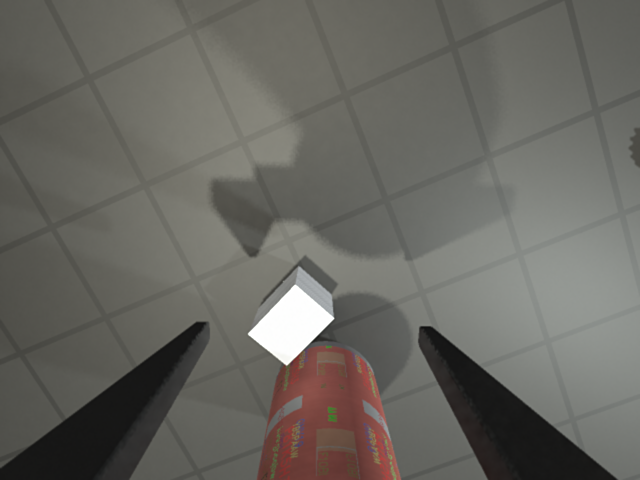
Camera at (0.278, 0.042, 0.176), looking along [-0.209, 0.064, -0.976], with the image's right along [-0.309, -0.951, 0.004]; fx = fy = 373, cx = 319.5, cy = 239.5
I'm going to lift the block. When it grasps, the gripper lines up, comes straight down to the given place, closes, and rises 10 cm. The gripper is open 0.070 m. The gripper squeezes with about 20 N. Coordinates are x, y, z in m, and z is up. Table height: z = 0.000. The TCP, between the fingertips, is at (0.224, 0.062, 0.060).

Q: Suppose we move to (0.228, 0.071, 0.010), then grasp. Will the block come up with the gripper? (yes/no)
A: no

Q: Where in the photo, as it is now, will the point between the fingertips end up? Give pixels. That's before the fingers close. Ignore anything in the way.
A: (293, 281)

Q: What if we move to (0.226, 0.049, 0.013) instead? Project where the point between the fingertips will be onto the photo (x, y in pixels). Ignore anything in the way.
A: (339, 273)
